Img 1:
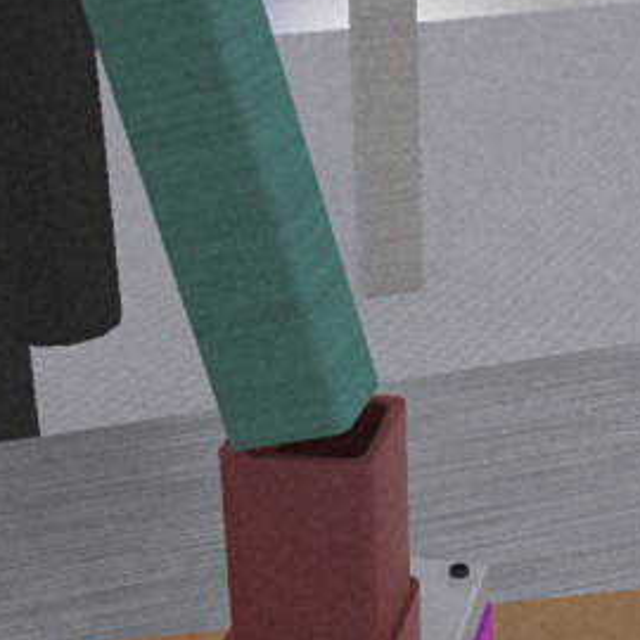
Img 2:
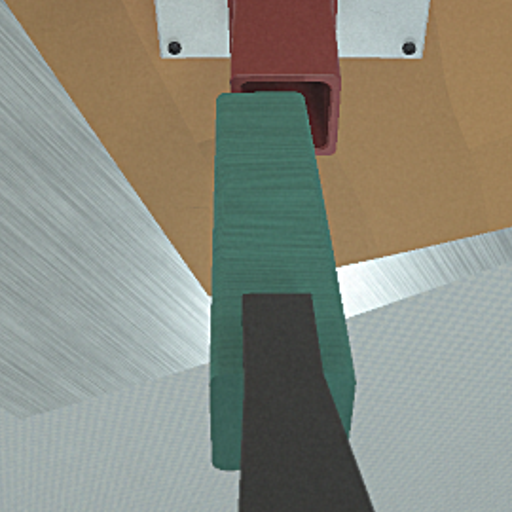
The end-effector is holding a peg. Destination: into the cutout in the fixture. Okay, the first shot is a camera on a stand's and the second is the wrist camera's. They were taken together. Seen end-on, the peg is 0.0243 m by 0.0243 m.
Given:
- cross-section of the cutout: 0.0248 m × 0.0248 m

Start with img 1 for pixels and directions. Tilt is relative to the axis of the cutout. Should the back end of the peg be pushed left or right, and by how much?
Right, 14°

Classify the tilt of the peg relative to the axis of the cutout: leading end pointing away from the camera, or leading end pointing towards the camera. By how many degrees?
towards, 7°

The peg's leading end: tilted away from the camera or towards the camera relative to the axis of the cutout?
towards

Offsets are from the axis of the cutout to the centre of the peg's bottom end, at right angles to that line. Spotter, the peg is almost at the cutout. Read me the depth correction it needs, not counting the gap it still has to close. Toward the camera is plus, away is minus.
-7.0 mm
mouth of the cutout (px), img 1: (314, 423)
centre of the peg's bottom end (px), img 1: (306, 415)
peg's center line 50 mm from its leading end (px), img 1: (228, 169)
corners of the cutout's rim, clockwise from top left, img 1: (273, 391), (391, 400), (359, 458), (234, 447)
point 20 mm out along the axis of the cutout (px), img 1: (310, 330)
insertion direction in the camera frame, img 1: [0.00, 0.92, 0.38]
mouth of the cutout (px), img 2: (285, 117)
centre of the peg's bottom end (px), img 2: (260, 132)
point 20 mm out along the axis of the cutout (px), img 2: (286, 166)
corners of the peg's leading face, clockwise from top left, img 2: (216, 92), (304, 92), (302, 169), (217, 170)
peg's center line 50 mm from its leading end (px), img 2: (267, 230)
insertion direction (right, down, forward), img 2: [0.03, -0.75, 0.66]
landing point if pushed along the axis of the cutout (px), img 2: (260, 119)
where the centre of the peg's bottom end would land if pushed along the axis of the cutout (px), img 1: (308, 440)

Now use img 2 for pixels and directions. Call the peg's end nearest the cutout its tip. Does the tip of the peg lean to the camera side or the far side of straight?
It leans to the far side, by 15°.
